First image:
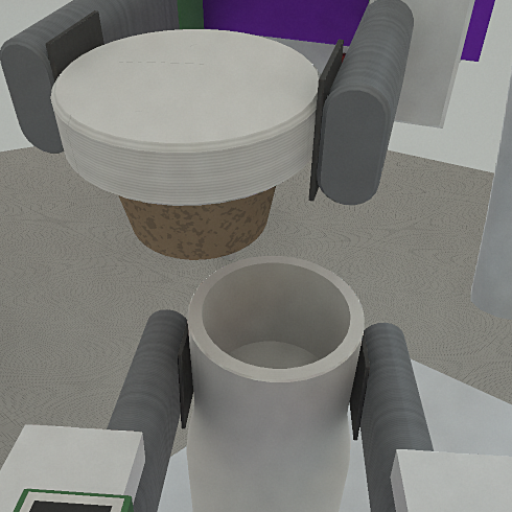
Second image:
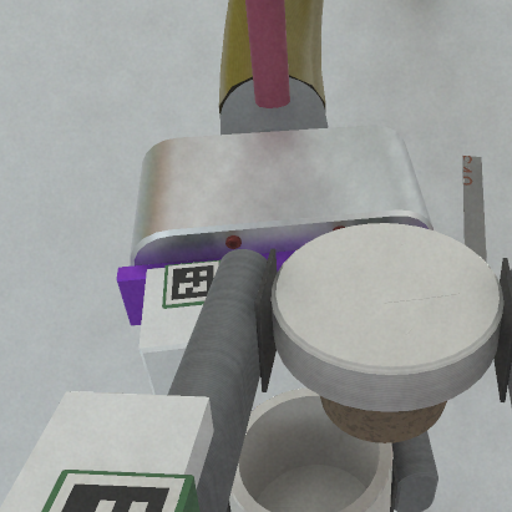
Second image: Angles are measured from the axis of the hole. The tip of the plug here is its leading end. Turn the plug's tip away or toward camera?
away
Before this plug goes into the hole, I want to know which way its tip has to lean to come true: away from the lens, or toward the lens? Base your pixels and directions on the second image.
Away from the lens
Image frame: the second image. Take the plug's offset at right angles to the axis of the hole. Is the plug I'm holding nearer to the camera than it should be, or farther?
It's nearer than it should be.
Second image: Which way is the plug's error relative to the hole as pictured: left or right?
Right
